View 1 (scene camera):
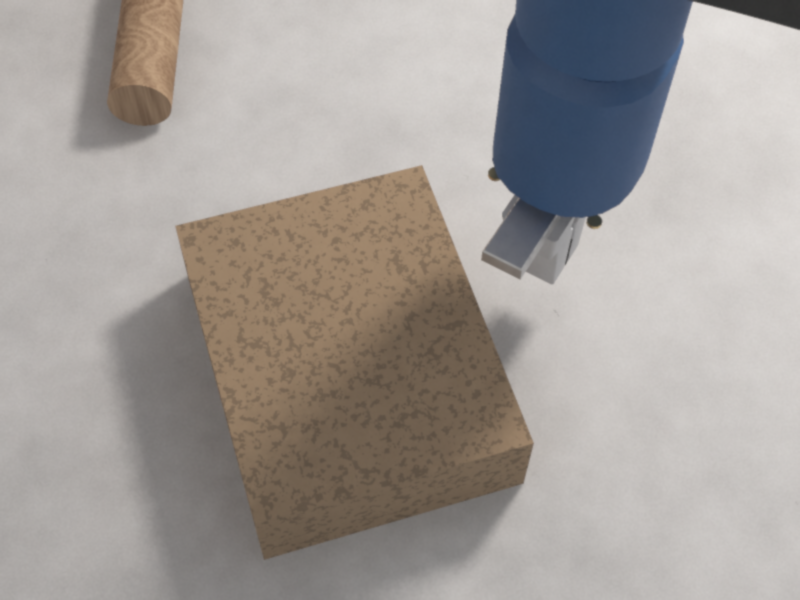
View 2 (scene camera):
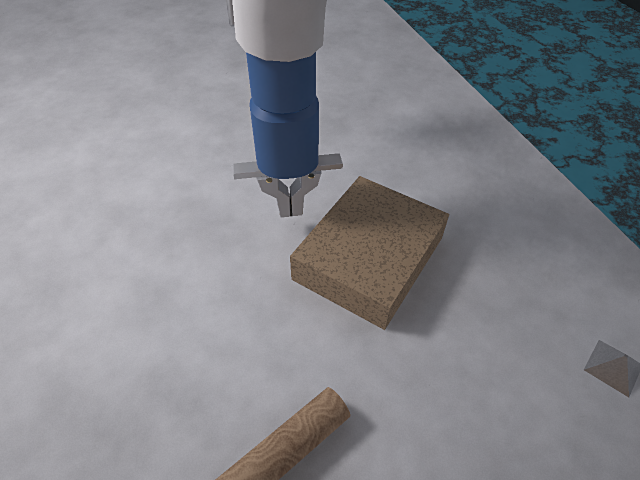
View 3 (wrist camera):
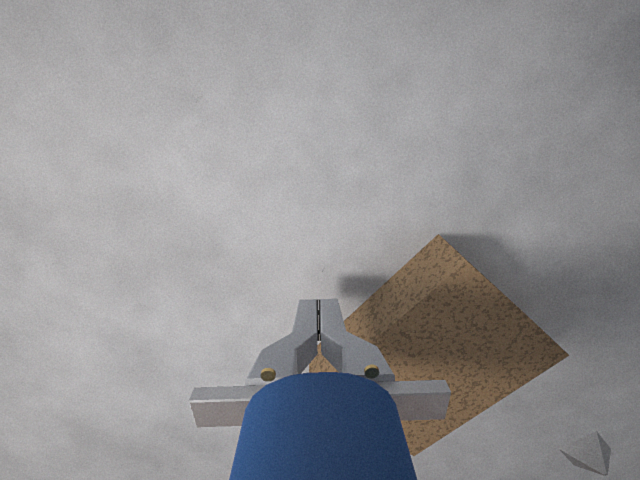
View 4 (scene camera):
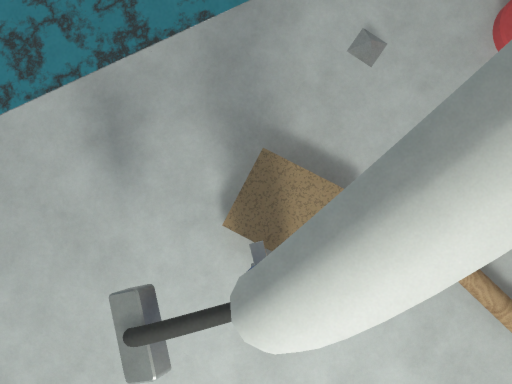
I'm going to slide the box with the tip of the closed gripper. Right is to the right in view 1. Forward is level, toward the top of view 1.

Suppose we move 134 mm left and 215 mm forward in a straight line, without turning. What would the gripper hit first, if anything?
Nothing
